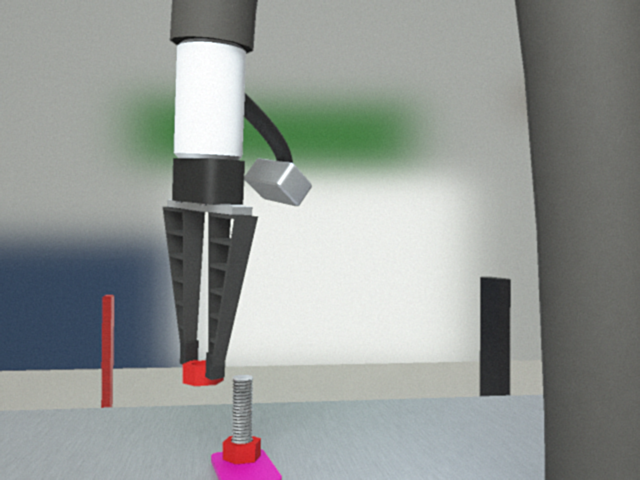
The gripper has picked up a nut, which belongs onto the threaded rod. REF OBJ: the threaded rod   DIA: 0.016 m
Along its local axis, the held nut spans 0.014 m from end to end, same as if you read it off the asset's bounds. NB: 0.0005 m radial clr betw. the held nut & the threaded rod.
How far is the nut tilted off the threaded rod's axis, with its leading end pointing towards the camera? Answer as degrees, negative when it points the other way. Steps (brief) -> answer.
If it were straight, the nut would be seen about 78° from end-on
It's seen about 78° from end-on
Its top leans 78 - 78 = 0°
Answer: 0
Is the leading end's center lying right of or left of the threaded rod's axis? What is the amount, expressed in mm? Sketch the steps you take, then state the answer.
Leading end at x=203, y=382, threaded rod at x=242, y=376
Gap along the axis ≈ 1.2 mm
Pushed straight on, it lands at x=203, y=383
Its miss has a component of 39.4 px left
Scale that way ≈ 1.37 px/mm
Offset = 39.4 / 1.37 = 28.8 mm
Answer: 28.8 mm left
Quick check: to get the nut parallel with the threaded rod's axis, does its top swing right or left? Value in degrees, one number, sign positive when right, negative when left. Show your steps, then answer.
Leading end at x=203, y=382
10 mm back along its center line: x=203, y=368
If it were straight, that would be at x=203, y=368
The difference has a component of 0.1 px left
At about 1.41 px/mm, that's 0.1 / 1.41 = 0.1 mm
Its top leans asin(0.1 / 10) = 1° that way, so its leading end points right
Answer: 1
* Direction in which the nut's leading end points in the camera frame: [0.00, 1.00, -0.02]
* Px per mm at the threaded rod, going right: 1.3
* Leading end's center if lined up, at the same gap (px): x=242, y=375
